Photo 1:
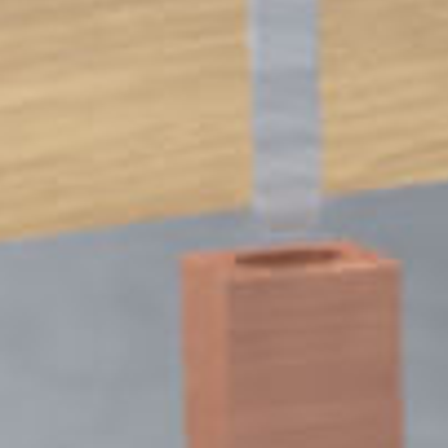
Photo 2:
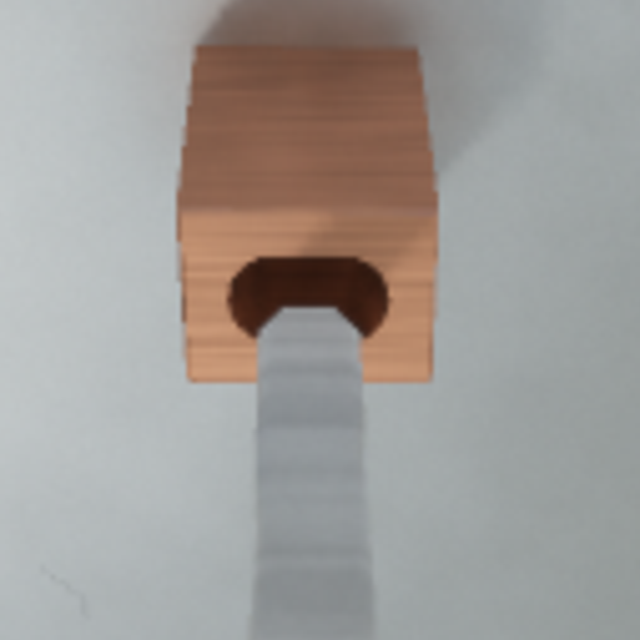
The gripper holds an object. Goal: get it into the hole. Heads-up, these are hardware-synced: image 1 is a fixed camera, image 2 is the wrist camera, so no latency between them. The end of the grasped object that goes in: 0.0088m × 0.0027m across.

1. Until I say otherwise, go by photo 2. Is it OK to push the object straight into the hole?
Yes. It's lined up and straight, so guide it straight in.
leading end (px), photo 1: (289, 235)
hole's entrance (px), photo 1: (289, 257)
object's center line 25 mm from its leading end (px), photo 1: (284, 32)
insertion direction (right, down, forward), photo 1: [0.03, 0.97, 0.24]
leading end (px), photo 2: (308, 315)
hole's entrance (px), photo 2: (308, 300)
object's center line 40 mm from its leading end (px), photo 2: (313, 587)
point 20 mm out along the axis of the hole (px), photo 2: (309, 418)
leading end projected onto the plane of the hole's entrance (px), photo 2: (308, 300)
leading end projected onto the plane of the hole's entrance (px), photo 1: (289, 257)
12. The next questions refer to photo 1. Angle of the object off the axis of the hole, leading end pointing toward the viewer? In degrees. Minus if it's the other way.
0
